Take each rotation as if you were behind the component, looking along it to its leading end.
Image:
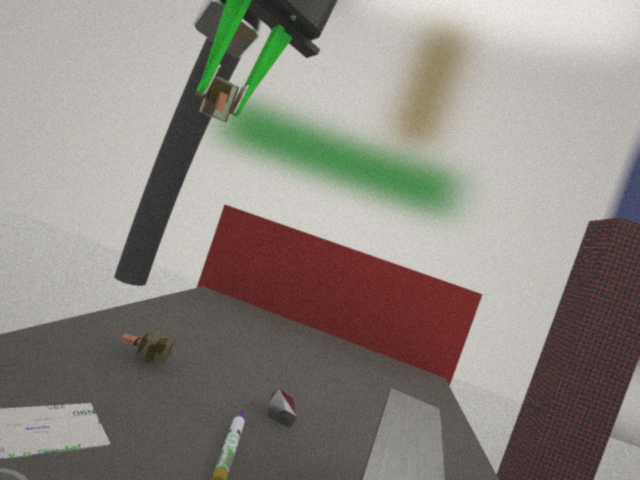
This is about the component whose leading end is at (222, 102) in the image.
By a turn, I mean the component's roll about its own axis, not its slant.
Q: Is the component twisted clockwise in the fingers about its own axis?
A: Yes
